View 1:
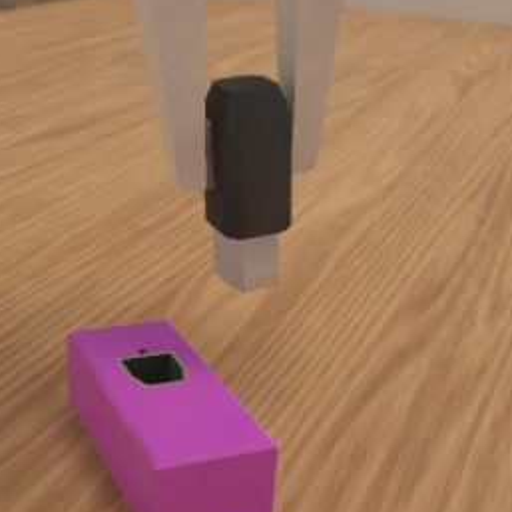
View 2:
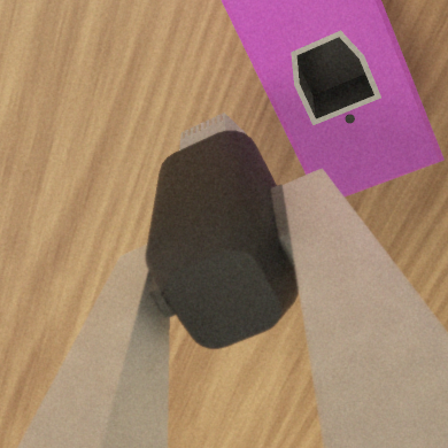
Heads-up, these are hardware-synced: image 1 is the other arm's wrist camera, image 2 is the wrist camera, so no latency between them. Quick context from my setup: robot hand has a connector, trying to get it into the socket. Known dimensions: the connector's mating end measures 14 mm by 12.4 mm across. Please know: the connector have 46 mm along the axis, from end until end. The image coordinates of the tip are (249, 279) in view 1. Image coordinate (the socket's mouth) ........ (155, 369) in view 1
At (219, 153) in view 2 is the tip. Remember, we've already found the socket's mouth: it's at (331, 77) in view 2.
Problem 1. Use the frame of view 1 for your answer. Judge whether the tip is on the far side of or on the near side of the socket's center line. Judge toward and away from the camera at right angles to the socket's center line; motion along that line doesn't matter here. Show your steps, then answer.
View 1: tip at (249, 279), socket at (155, 369)
View 2: tip at (219, 153), socket at (331, 77)
Let g be the gap along the axis, d the offset away from view 1's camera, and s the offset to the right in view 1
s ≈ 21.9 mm
In view 1 it looks 22.2 mm out along the axis: 0.89 g + 0.46 d - 0.02 s = 22.2
In view 2 it looks 9.2 mm out along the axis: 0.34 g + 0.92 d - 0.2 s = 9.2
Solving: g = 22.0 mm, d = 6.6 mm
Answer: Far side
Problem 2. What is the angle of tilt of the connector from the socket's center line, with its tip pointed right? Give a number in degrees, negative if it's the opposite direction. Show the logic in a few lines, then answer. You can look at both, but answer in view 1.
Tip at (249, 279)
30 mm back along its center line: (246, 155)
If it were straight, that would be at (258, 154)
The difference has a component of 11.7 px left
At about 4.43 px/mm, that's 11.7 / 4.43 = 2.6 mm
Its back end leans asin(2.6 / 30) = 5° that way, so its tip points right
Answer: 5
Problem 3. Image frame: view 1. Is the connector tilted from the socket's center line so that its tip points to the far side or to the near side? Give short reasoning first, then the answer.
Tip at (249, 279)
30 mm back along its center line: (246, 155)
If it were straight, that would be at (258, 154)
The difference has a component of 1.4 px to the near side
At about 1.17 px/mm, that's 1.4 / 1.17 = 1.2 mm
Its back end leans asin(1.2 / 30) = 2° that way, so its tip points to the far side
Answer: Far side
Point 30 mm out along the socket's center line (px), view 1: (157, 253)
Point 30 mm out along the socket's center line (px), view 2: (344, 137)
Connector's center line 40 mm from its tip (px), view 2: (223, 274)
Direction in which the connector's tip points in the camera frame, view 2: [0.01, -0.39, 0.92]
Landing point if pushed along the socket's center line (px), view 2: (227, 108)
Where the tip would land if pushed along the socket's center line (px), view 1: (244, 361)
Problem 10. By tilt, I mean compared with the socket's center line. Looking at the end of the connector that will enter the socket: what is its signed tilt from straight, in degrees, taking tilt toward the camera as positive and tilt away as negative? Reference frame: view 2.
-2°
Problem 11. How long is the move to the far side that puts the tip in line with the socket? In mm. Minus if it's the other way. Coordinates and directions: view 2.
-6.7
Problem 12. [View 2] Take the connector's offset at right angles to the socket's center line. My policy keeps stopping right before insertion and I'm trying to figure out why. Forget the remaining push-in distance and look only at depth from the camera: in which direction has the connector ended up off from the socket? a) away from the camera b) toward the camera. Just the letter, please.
a
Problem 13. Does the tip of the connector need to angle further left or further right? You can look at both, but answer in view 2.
Further right
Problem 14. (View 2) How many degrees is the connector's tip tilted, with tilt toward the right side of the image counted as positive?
-5°
